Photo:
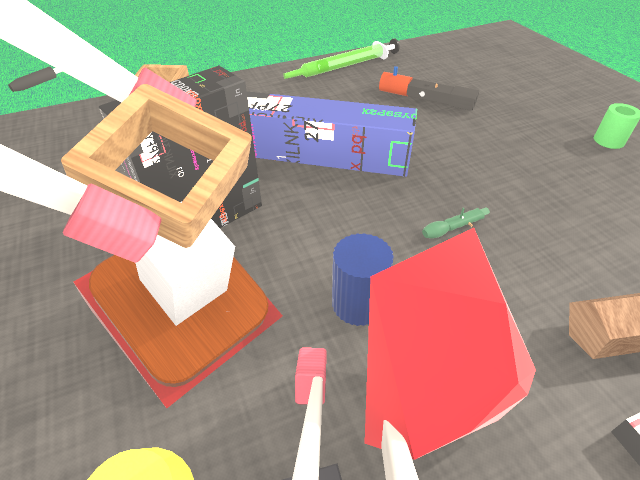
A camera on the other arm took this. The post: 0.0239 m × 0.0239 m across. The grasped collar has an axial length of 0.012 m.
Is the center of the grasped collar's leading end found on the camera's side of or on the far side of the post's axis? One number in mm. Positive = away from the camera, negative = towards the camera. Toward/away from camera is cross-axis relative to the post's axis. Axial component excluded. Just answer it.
7.4
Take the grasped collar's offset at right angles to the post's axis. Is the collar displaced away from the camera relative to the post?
Yes
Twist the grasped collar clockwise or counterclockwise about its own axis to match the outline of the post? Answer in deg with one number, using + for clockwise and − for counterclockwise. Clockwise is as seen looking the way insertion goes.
24.2
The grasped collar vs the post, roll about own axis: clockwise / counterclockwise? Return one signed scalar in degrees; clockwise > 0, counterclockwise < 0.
-24.2
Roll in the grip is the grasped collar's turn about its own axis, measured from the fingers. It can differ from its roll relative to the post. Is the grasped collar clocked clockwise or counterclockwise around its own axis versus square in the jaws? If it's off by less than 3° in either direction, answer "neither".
clockwise
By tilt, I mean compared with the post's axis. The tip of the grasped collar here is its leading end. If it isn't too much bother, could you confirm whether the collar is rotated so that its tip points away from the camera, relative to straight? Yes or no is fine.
No
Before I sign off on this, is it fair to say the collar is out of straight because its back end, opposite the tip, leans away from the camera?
Yes
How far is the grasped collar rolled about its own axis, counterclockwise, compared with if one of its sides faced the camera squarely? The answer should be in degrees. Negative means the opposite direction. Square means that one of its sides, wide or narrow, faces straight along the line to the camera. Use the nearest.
-35.7
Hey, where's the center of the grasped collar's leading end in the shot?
x=166, y=177
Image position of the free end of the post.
x=182, y=239
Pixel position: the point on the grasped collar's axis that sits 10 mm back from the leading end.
x=164, y=153
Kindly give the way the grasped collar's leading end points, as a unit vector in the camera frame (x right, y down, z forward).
[-0.24, 0.50, 0.83]
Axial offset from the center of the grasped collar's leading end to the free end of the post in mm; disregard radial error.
23.6 mm
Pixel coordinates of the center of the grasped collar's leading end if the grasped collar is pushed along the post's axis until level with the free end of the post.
x=169, y=219
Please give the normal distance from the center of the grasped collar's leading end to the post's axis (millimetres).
8.2 mm
